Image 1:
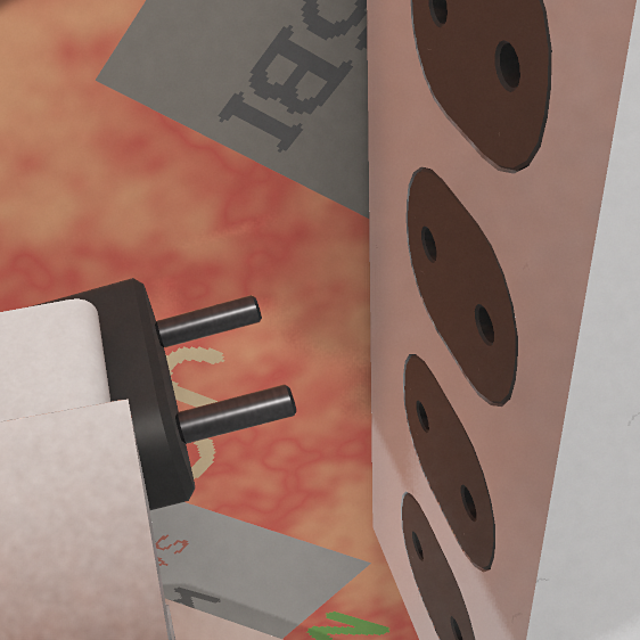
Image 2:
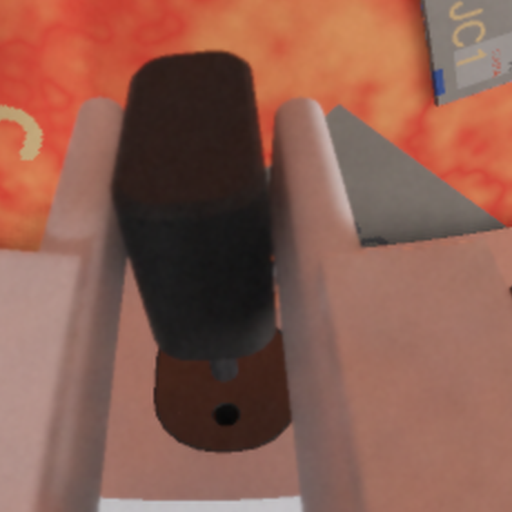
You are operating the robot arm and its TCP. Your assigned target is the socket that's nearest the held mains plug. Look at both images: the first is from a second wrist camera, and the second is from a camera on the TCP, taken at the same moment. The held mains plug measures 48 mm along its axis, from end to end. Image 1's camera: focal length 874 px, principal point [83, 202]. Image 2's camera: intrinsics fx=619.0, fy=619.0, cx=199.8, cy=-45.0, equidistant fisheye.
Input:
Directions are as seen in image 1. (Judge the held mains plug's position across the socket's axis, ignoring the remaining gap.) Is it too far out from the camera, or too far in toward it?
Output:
Too far in toward the camera, 4 mm.
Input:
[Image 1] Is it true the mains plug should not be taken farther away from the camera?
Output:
No
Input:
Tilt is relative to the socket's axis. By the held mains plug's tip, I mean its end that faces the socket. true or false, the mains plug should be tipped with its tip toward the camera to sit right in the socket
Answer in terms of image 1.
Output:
false
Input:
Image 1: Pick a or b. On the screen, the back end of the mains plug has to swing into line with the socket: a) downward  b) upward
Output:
b
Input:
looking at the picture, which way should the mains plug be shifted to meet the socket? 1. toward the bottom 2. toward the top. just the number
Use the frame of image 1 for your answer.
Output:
2
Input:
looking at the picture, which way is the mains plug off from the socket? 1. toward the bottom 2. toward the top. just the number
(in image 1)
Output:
1
